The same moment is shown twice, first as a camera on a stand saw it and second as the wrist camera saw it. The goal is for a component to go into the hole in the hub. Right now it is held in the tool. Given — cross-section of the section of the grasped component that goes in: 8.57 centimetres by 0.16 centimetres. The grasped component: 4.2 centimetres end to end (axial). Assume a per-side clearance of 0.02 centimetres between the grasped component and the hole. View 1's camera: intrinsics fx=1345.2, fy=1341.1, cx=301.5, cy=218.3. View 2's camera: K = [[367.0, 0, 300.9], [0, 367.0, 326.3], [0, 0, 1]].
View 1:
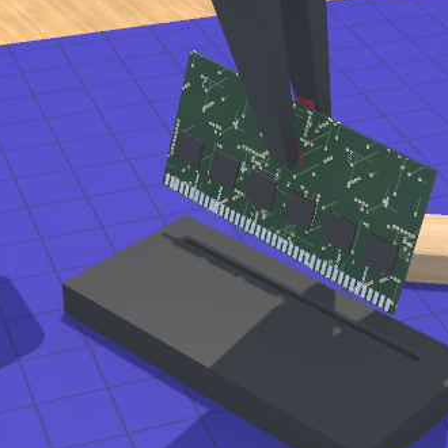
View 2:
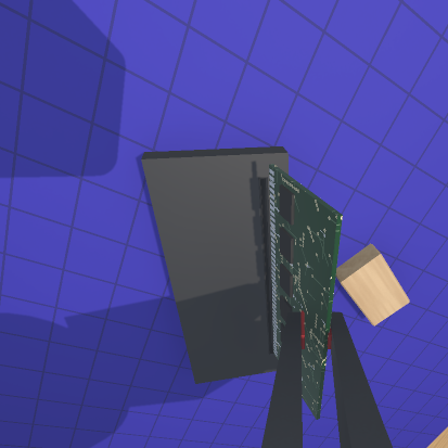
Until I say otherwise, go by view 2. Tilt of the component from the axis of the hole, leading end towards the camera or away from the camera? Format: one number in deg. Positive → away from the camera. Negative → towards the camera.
-7

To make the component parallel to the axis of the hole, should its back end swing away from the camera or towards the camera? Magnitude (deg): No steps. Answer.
Towards, 7°

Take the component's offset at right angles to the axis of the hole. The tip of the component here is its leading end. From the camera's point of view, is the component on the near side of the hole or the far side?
The near side.

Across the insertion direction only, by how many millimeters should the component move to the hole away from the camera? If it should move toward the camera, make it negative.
+8.8 mm
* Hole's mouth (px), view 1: [294, 294]
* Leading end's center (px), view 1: [271, 245]
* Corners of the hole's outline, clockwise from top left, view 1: [185, 240], [190, 237], [417, 353], [412, 357]
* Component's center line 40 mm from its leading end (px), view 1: [305, 113]
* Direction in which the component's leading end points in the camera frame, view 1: [-0.23, 0.89, 0.39]
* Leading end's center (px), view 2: [273, 276]
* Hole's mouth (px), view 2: [268, 281]
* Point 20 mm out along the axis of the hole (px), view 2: [276, 306]
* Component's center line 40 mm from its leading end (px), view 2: [324, 338]
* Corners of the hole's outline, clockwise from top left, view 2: [260, 184], [266, 183], [274, 351], [270, 352]
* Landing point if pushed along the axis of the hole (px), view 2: [268, 262]
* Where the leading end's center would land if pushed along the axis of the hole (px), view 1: [271, 280]

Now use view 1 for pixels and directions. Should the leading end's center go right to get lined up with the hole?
Yes

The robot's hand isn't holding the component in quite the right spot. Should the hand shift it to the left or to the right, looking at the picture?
It should shift it to the right.
